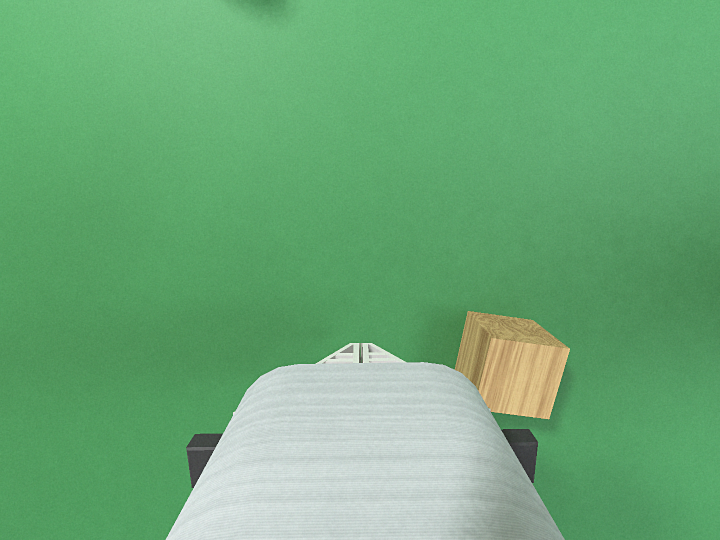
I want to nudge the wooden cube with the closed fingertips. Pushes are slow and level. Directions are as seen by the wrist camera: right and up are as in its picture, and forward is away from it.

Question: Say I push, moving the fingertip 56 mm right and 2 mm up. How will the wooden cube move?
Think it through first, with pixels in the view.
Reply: The push goes from (360, 355) to (498, 351).
In the view, it goes mostly right.
The center of mass is at (505, 361). Projected to the push's height, it's at (515, 373).
The push's line passes above the center of mass.
Pushing right, above the center of mass, turns it clockwise.
Answer: It slides, and turns clockwise by about 15° (seen from above).
